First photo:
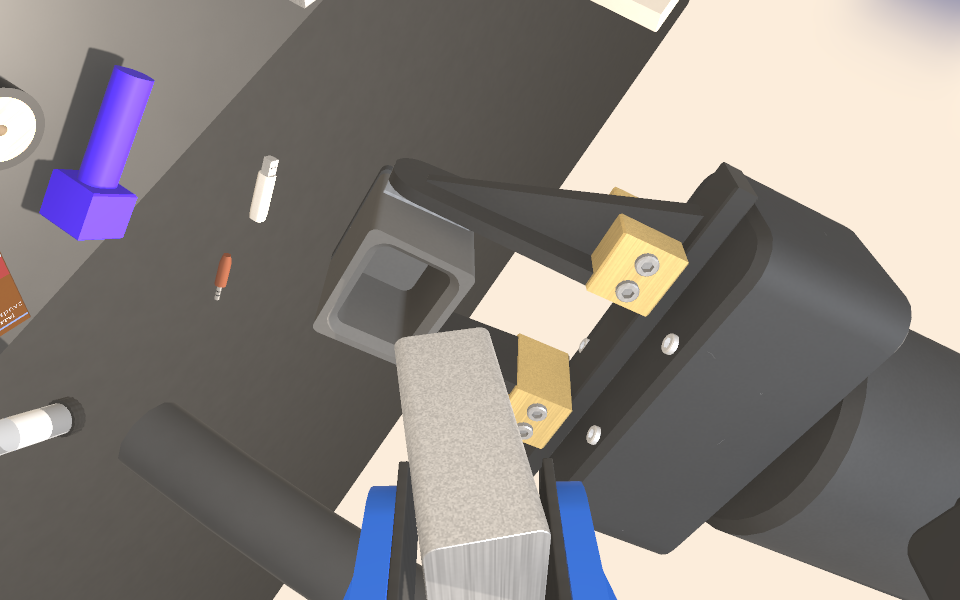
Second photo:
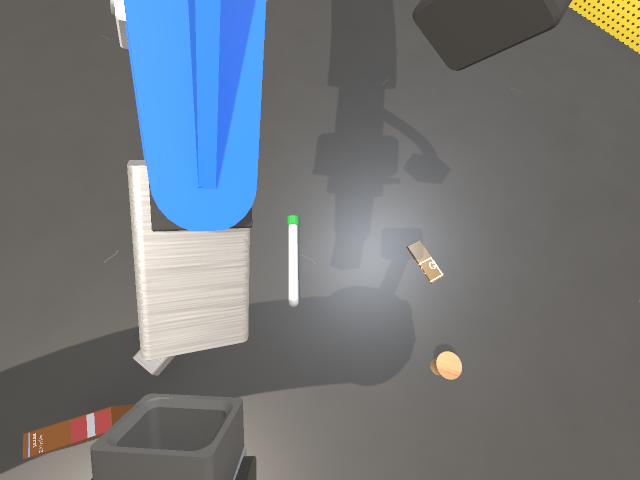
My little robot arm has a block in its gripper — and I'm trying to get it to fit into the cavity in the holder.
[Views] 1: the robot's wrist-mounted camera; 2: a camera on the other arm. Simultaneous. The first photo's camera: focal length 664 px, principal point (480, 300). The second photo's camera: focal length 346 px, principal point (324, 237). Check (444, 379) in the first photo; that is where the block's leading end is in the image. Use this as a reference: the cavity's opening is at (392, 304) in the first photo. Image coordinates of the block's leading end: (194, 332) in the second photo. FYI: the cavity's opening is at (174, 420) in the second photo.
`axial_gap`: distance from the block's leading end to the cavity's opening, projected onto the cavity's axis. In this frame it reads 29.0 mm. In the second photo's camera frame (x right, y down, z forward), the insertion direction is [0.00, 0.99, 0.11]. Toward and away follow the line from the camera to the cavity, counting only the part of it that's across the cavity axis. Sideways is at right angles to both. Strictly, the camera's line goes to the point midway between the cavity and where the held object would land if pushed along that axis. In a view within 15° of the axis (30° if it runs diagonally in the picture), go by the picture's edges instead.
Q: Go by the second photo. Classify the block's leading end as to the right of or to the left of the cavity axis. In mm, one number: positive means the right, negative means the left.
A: 5.8

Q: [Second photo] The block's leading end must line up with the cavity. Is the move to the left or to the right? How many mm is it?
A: left, 5.8 mm

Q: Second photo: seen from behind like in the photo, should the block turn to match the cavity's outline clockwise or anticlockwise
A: clockwise

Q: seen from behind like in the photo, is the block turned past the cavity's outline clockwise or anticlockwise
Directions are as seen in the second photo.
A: anticlockwise

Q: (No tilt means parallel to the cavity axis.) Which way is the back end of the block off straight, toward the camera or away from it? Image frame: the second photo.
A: Toward the camera, by 9°.

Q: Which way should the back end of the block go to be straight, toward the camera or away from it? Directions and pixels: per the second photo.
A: Away from the camera, by 9°.

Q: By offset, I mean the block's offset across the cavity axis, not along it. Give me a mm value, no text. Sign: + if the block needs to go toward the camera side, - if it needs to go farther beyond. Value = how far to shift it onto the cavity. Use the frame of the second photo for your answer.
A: -12.1

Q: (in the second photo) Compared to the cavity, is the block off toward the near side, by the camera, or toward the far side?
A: Toward the near side, 12.1 mm.

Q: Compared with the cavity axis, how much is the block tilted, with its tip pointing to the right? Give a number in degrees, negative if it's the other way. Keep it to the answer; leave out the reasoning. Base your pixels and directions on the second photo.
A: -1
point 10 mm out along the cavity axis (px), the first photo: (388, 333)
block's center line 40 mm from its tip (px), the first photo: (487, 584)
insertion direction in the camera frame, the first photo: [-0.02, -0.62, 0.79]
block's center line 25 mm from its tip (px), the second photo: (191, 234)
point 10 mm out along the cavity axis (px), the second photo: (172, 387)
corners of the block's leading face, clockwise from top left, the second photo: (140, 324), (234, 310), (250, 341), (140, 362)
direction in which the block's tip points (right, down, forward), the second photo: [-0.07, 0.97, 0.25]
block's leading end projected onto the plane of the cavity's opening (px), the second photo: (199, 442)
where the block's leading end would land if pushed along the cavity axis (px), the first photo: (447, 285)

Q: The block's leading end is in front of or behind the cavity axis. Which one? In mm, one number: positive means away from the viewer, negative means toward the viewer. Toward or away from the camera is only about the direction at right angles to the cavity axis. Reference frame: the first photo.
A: -6.5

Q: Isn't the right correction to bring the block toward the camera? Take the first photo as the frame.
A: No
